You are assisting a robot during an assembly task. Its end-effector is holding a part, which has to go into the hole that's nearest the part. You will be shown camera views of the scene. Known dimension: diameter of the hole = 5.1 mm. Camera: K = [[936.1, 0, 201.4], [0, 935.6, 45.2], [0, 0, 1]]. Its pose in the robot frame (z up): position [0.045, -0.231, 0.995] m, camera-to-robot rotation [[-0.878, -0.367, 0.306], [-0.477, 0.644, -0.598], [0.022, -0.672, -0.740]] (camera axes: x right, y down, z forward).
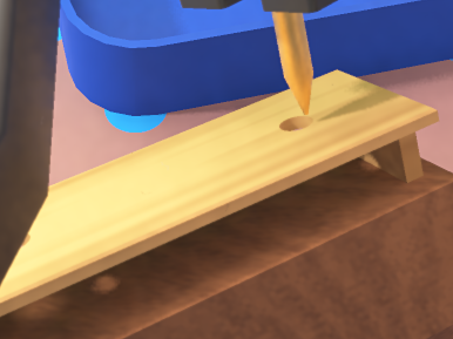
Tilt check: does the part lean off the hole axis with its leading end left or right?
Left
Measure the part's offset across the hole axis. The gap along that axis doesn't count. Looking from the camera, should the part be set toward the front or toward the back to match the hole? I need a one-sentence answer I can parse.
It should be set toward the back.
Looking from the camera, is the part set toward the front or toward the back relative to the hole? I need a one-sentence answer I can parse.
It is set toward the front.
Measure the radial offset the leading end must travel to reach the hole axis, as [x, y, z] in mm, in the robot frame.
[2.0, -0.2, -1.1]
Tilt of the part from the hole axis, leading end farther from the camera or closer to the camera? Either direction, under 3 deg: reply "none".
none
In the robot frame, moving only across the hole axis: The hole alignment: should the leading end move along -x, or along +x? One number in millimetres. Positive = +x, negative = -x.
2.0
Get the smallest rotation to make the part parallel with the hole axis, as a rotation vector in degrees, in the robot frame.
[1, 2, 0]
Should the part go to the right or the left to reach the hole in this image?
The left
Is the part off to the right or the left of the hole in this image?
The right
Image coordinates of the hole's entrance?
[296, 123]
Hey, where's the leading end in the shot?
[306, 114]
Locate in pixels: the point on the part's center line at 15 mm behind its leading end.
[288, 19]
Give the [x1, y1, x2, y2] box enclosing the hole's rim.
[279, 115, 312, 131]
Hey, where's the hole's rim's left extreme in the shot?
[279, 126]
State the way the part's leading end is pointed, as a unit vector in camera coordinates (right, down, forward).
[0.21, 0.92, 0.33]
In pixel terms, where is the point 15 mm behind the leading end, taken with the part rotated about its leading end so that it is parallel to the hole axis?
[285, 19]
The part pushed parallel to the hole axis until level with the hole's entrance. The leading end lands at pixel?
[308, 124]
